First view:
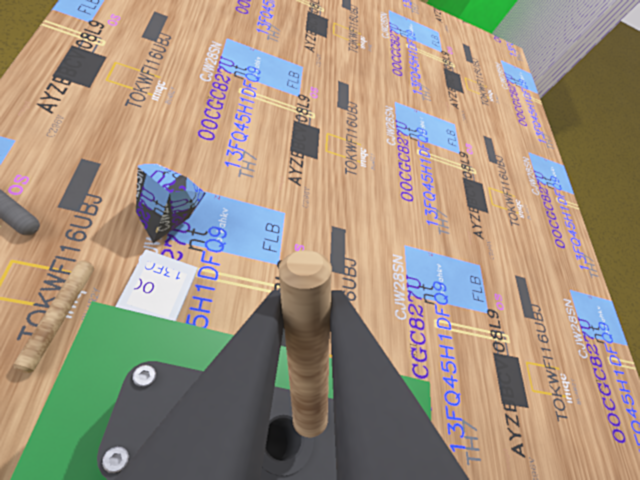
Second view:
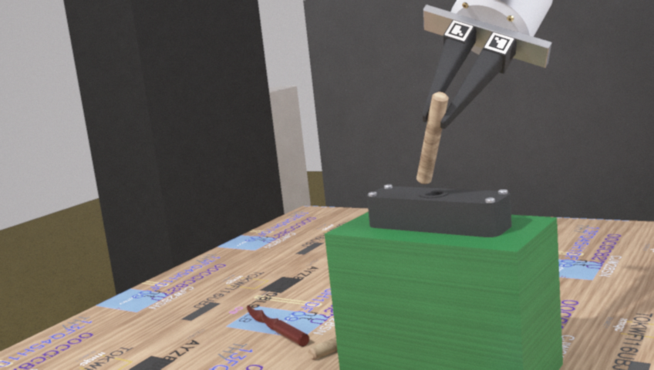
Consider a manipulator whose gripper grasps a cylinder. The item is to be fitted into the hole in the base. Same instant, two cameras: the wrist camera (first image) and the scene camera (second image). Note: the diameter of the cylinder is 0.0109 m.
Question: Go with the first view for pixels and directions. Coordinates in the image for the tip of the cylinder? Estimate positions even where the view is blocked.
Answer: (310, 422)
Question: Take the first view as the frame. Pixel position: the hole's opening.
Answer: (283, 438)
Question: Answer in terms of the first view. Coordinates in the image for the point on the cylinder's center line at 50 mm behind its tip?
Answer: (307, 328)
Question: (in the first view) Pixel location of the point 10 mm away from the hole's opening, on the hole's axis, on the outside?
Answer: (293, 435)
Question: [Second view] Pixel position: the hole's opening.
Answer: (433, 193)
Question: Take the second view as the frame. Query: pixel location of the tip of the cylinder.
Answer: (423, 181)
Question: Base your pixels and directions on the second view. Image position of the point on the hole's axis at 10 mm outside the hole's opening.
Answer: (432, 180)
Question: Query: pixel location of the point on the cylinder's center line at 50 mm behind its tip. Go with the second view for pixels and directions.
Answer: (435, 123)
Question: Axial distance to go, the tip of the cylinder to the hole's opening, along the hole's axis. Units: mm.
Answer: 10.1 mm
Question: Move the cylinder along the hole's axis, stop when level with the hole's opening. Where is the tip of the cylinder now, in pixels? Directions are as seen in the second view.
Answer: (424, 194)
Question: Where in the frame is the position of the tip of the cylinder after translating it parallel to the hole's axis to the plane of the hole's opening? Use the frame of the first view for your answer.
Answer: (300, 426)
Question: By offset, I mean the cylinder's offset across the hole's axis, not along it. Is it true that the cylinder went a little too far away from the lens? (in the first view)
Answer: Yes
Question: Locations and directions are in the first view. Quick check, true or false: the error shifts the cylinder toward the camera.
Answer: False
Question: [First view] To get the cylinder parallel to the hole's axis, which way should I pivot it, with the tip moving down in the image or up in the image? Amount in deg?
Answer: Up, 23°
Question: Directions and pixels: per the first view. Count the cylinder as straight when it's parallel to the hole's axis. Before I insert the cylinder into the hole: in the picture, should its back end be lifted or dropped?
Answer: Dropped
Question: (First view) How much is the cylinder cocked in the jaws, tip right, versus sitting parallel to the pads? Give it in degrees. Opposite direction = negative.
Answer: 0
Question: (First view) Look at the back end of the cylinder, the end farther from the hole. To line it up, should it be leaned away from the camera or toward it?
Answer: Away
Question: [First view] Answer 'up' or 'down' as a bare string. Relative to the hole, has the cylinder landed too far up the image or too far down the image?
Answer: up
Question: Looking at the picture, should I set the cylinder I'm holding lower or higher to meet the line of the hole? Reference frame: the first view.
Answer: lower
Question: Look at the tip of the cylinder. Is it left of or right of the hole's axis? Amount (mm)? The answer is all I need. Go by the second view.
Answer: Left, 6.7 mm
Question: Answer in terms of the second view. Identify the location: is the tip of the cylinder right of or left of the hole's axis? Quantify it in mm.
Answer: Left, 6.7 mm
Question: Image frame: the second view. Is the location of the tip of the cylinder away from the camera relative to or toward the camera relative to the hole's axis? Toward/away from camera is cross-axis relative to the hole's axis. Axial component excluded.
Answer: Toward
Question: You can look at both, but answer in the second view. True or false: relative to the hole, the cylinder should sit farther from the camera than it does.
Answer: True
